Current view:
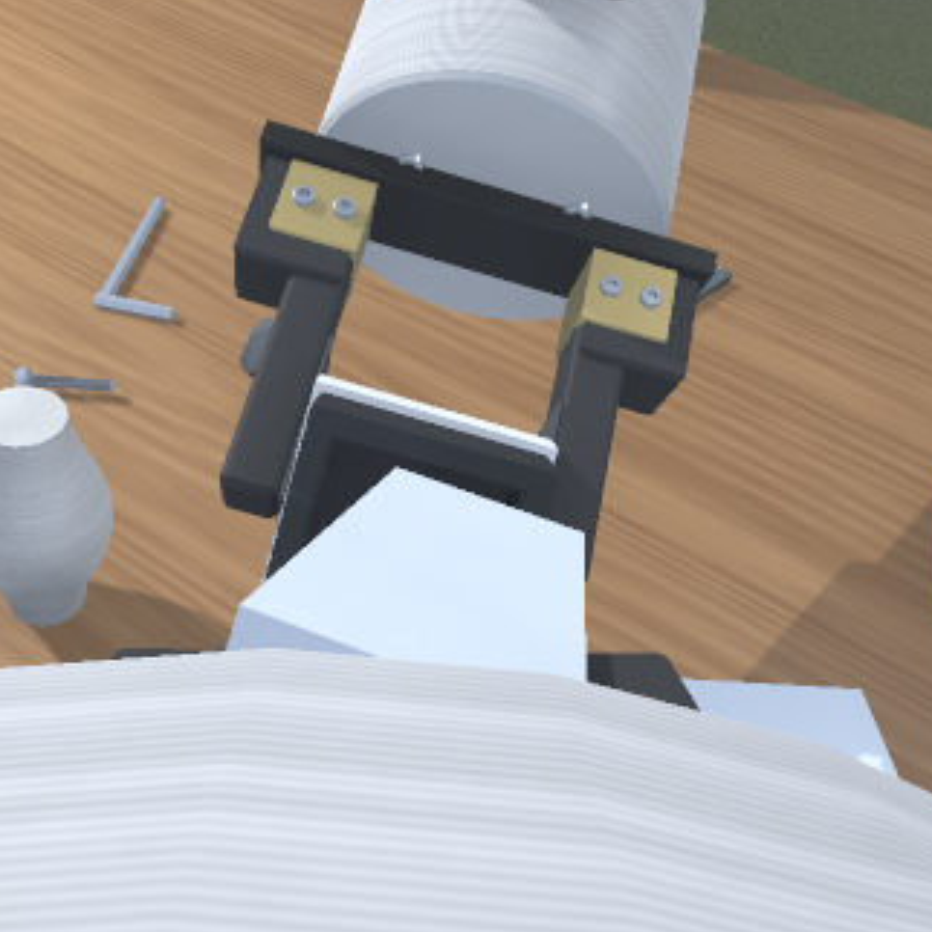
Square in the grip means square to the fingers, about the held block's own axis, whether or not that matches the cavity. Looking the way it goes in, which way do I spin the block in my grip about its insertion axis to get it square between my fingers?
Counterclockwise
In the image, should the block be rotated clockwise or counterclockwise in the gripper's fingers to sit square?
counterclockwise
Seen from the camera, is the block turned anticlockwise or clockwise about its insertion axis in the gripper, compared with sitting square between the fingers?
Clockwise
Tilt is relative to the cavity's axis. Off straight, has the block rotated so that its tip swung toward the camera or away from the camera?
Away from the camera
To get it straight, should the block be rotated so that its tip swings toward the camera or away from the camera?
Toward the camera
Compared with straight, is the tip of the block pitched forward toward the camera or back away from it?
The tip is pitched back away from the camera.
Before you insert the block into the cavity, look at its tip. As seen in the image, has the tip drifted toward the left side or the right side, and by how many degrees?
The right side, 9 degrees
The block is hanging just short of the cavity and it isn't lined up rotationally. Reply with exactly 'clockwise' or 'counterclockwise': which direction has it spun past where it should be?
clockwise
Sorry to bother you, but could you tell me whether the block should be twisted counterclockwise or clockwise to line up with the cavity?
Counterclockwise
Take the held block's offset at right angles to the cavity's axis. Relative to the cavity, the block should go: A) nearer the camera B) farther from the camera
A
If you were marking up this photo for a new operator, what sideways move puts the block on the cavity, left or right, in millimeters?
Left, 8.8 mm
